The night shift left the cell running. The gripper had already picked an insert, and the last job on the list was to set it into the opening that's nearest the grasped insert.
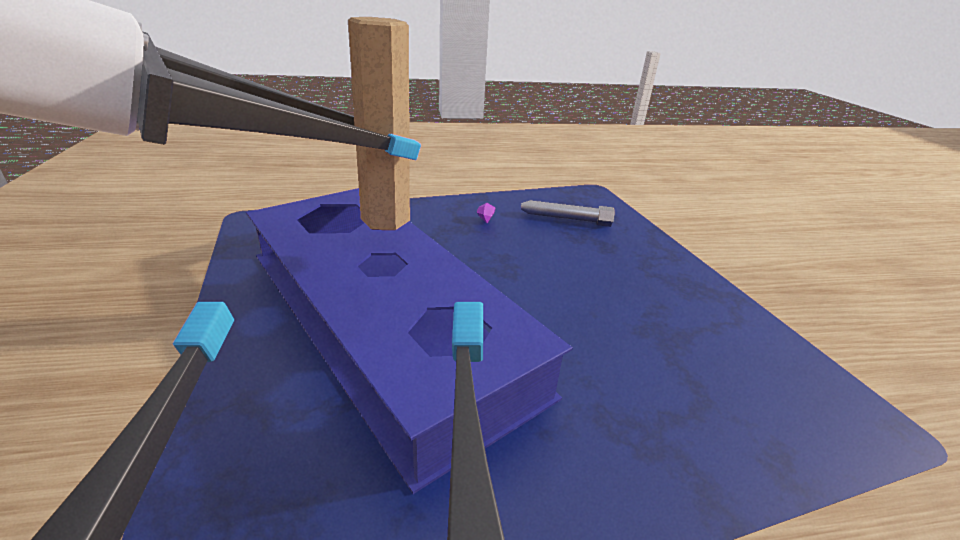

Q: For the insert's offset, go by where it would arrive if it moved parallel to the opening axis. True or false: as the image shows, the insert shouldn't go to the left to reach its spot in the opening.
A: False

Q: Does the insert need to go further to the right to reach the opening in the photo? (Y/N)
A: N

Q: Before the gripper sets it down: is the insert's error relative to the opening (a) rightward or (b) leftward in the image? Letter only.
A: a
